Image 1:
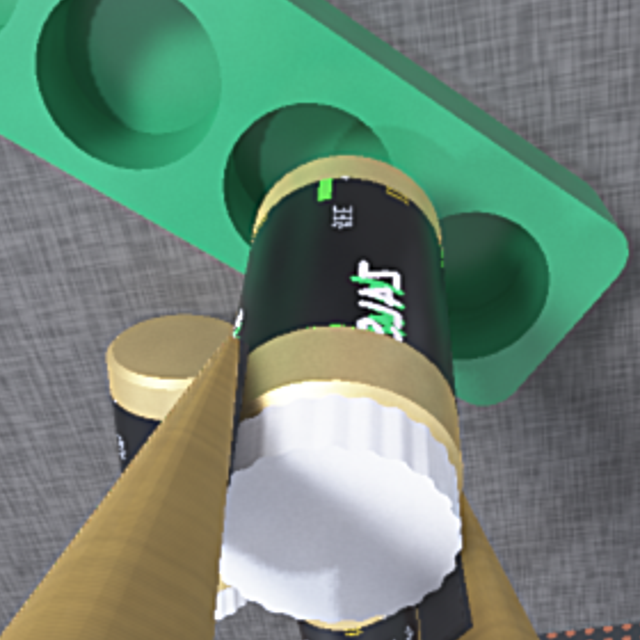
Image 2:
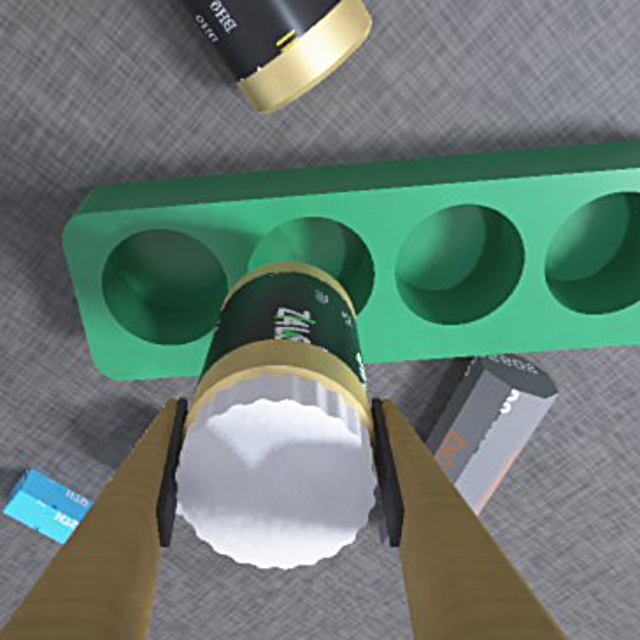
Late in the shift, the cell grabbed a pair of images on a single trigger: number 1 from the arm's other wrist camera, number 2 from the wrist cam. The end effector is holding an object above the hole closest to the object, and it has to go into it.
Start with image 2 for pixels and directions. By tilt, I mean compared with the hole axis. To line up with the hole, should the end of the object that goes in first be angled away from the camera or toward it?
toward
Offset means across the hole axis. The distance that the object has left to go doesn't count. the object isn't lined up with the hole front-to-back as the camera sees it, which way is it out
back, away from the camera
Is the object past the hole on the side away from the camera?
Yes
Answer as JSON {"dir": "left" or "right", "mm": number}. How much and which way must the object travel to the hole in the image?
{"dir": "right", "mm": 8.8}
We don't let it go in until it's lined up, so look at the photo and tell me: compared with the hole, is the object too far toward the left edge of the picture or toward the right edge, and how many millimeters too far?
Toward the left edge, 8.8 mm
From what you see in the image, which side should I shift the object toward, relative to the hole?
The right
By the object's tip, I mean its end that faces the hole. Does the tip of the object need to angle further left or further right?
Further left
